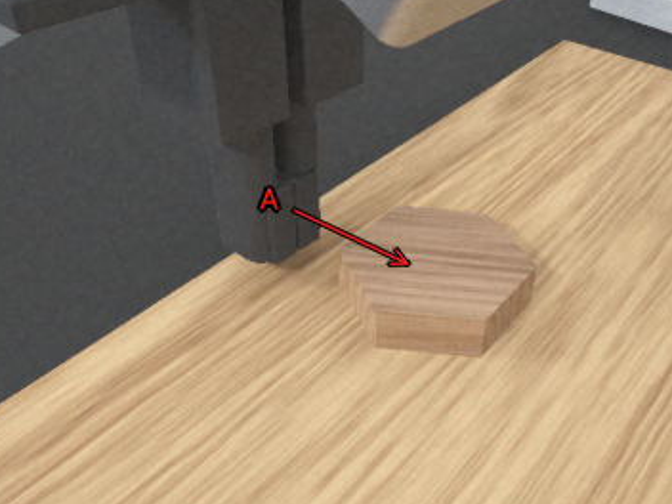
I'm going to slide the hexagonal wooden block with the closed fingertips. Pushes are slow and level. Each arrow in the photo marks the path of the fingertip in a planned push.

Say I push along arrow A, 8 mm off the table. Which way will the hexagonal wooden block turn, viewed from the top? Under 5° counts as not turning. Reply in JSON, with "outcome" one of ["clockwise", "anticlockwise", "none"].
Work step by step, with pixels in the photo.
The push goes from (294, 210) to (406, 263).
In the photo, it goes mostly right.
The center of mass is at (435, 276).
The push's line passes through the center of mass.
Pushing right, through the center of mass, slides it with almost no turn.
Answer: {"outcome": "none"}
